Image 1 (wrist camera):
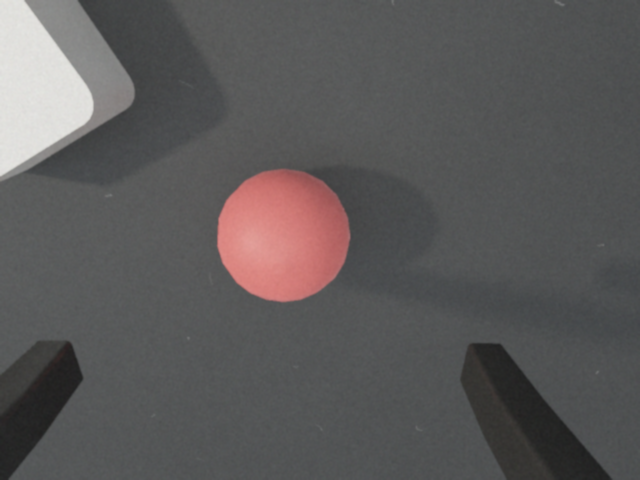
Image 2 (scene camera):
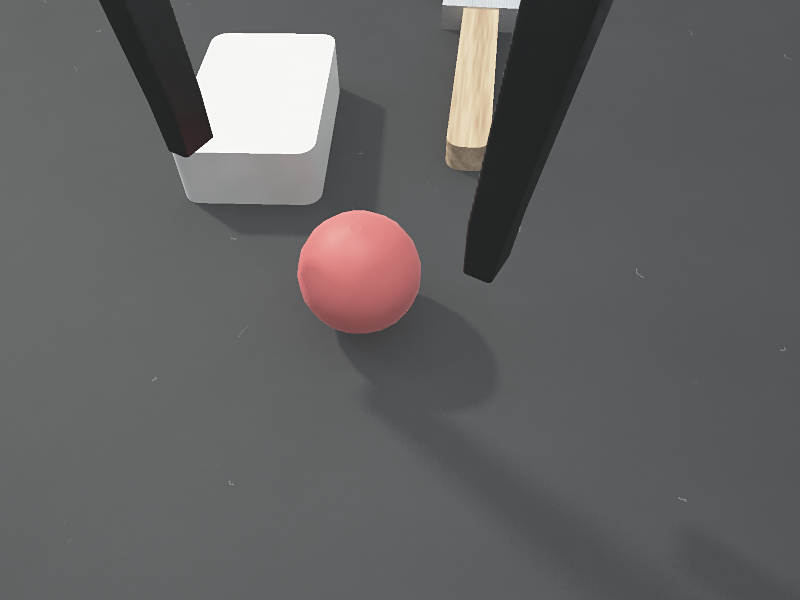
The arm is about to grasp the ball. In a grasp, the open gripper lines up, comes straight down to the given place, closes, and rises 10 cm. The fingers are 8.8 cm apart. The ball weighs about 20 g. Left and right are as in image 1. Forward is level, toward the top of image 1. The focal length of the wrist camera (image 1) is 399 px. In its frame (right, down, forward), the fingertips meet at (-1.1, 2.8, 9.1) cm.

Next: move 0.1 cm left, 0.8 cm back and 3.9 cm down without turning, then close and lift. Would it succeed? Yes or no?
No
